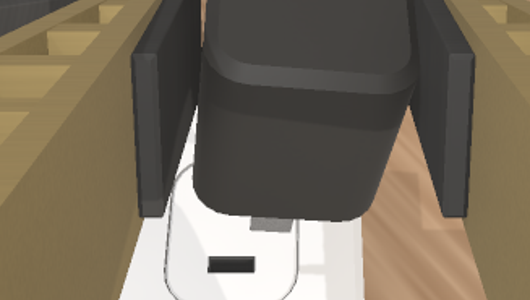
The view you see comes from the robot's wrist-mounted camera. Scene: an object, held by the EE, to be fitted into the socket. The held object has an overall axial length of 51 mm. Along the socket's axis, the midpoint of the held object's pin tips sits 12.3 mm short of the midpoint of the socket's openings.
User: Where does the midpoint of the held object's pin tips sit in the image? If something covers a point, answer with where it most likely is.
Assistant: (270, 192)
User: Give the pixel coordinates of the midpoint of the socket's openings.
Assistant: (233, 229)
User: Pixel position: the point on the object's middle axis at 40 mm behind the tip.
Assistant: (303, 32)
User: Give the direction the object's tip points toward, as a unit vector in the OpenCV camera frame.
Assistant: [-0.13, 0.64, 0.76]
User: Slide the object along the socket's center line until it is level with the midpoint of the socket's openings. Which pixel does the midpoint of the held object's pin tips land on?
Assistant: (272, 227)
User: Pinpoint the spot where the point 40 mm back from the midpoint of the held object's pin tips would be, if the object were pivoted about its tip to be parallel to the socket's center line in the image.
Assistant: (262, 43)
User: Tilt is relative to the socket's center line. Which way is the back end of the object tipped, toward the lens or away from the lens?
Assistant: Away from the lens
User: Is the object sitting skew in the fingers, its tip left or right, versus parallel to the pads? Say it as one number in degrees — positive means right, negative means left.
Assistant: -7
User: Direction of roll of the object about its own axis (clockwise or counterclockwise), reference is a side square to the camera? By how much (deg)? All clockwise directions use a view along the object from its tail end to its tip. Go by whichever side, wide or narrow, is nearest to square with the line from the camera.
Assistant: Counterclockwise, 9 degrees
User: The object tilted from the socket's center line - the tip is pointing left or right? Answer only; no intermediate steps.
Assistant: Left
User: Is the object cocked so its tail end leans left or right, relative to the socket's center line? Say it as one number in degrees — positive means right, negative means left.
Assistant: 8
